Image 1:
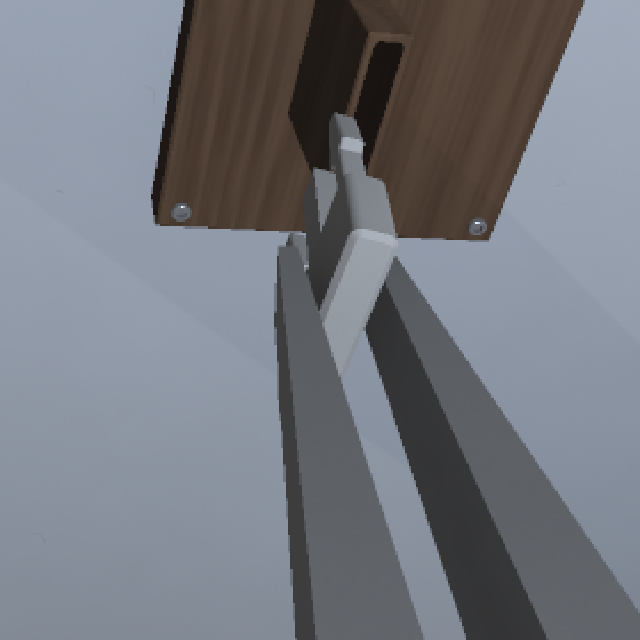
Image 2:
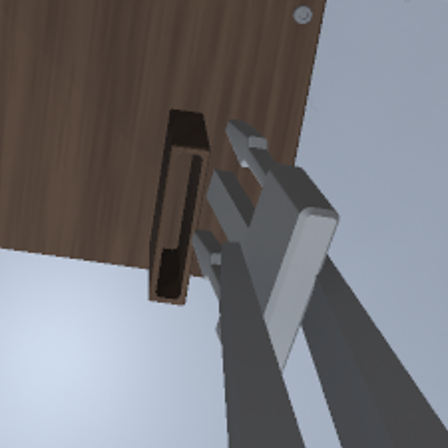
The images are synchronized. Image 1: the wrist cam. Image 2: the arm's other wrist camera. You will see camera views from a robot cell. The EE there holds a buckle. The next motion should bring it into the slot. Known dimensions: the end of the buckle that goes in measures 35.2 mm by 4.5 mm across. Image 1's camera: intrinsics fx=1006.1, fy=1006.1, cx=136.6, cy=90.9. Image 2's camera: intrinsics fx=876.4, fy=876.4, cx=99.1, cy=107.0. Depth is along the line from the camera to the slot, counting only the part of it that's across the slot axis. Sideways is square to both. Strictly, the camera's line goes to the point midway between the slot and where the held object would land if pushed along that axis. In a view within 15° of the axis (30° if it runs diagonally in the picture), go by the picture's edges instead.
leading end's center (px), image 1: (319, 184)
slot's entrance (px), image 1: (366, 124)
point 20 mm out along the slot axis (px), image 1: (397, 186)
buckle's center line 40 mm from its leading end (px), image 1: (332, 305)
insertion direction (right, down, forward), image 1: [-0.08, -0.53, 0.85]
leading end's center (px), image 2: (218, 183)
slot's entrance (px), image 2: (178, 227)
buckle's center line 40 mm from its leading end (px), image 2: (273, 281)
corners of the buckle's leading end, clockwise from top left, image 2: (229, 118), (248, 121), (209, 244), (191, 242)
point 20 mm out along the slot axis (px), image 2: (180, 263)
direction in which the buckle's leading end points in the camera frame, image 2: [-0.13, -0.37, 0.92]
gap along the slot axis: 2.7 mm
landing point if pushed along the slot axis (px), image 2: (218, 179)
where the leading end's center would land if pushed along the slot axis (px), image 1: (316, 176)

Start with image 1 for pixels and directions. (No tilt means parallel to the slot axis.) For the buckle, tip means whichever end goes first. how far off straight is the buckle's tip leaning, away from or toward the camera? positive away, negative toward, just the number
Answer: +12°

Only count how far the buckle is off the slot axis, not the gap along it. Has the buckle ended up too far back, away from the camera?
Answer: Yes

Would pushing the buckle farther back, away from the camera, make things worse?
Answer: Yes

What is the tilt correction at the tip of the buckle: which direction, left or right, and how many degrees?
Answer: Left, 7°

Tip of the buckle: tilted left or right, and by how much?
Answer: Right by 7°

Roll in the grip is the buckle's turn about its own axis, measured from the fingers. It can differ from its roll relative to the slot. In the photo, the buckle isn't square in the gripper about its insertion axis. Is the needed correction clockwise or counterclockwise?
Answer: Counterclockwise

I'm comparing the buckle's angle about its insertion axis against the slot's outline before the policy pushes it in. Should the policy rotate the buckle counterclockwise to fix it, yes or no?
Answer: Yes.

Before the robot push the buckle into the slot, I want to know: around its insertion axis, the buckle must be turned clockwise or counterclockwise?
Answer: Counterclockwise
